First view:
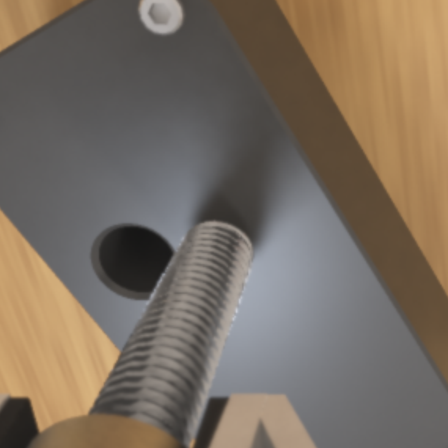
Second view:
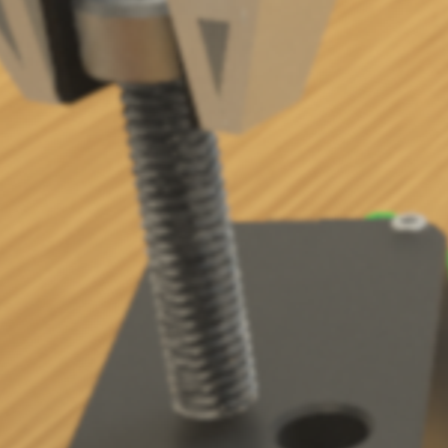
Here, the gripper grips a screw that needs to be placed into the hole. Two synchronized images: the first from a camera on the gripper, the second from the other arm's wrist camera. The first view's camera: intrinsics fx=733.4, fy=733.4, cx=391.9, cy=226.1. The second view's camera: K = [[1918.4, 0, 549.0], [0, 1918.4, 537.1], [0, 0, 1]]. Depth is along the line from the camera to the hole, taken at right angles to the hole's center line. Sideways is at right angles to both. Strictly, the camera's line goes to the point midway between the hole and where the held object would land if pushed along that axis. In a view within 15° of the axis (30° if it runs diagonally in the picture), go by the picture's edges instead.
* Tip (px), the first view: [218, 251]
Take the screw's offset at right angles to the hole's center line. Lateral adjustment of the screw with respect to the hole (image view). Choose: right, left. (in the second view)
Right
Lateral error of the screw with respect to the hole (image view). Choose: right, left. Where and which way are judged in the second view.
Left
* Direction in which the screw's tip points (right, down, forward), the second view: [0.05, 0.84, 0.54]
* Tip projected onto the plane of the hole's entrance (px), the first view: [222, 244]
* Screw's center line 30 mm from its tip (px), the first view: [153, 398]
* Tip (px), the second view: [215, 401]
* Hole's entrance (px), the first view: [135, 262]
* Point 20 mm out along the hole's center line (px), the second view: [303, 271]
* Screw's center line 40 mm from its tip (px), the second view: [160, 67]
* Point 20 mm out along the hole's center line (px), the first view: [77, 348]
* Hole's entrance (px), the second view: [321, 428]
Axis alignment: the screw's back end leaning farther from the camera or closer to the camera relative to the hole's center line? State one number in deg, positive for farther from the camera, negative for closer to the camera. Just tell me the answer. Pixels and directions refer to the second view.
1
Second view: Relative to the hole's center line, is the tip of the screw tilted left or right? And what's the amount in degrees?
Right, 1°
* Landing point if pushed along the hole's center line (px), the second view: [218, 417]
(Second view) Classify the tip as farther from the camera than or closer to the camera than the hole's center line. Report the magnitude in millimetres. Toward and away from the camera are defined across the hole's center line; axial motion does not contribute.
Farther, 5.5 mm
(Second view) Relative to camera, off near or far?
Far
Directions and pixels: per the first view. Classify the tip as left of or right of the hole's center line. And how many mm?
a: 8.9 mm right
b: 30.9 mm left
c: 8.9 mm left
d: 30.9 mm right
a
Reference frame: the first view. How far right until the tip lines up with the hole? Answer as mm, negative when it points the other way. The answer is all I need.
-8.9
